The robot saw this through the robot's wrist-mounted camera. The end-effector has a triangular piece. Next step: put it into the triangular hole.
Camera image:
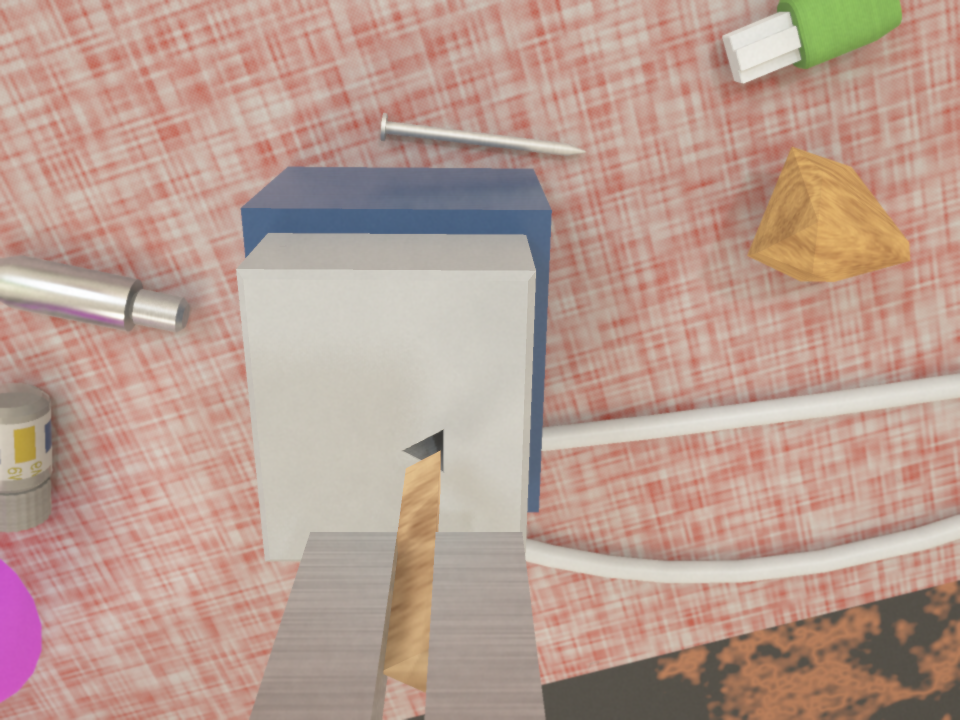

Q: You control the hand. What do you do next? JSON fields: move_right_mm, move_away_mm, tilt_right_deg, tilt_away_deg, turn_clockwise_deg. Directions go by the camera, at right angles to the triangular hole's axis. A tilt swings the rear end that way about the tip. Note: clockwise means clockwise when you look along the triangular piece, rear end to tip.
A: {"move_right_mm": -0.1, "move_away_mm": 0.2, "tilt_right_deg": 0, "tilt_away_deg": 0, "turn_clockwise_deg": 0}
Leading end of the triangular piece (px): (428, 468)
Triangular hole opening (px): (429, 451)
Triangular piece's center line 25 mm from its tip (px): (422, 545)
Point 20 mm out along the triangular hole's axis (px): (425, 505)
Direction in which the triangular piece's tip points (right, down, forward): [-0.02, -0.37, 0.93]
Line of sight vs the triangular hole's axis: 28°
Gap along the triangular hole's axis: 7 mm
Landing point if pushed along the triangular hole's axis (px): (430, 450)
